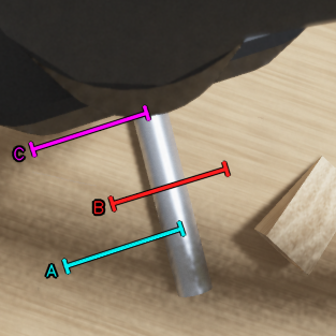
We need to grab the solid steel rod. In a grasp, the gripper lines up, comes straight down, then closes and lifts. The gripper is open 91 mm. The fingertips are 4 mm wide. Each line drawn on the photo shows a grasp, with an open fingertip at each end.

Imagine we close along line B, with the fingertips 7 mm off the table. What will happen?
It's held firmly, and lifts cleanly.
